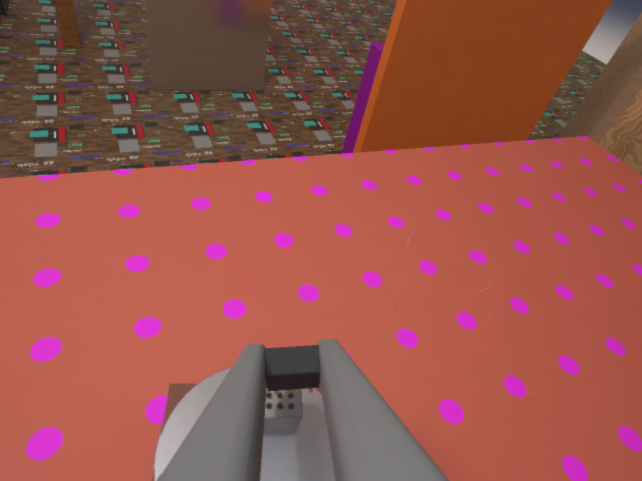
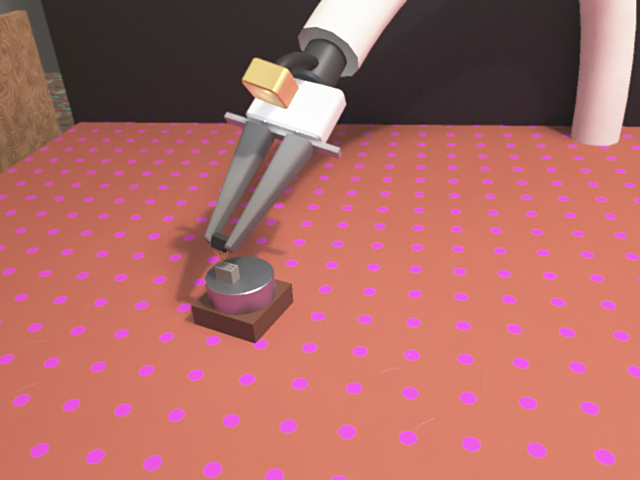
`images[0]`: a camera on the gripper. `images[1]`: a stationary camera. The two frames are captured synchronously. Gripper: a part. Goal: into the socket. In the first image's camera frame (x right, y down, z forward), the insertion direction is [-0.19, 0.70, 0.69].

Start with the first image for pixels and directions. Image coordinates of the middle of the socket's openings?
(274, 400)
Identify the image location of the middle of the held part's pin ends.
(293, 385)
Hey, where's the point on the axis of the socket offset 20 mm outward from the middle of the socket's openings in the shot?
(282, 370)
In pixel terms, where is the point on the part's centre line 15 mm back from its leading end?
(292, 366)
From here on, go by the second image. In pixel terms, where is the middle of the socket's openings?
(226, 266)
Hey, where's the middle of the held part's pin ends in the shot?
(220, 255)
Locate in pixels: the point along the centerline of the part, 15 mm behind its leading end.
(221, 241)
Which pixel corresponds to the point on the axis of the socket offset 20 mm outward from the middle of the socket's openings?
(223, 246)
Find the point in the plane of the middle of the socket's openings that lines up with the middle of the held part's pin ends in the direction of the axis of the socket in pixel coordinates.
(221, 265)
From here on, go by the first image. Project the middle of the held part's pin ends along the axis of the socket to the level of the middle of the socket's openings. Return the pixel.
(289, 399)
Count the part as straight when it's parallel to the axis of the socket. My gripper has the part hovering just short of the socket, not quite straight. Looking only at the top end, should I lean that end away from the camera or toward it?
Away from the camera.
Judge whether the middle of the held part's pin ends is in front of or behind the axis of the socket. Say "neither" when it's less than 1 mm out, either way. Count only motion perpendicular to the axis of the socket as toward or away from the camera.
behind
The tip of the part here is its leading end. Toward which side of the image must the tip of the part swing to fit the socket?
Left
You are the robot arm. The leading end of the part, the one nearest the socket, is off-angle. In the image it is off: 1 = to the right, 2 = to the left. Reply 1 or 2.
1
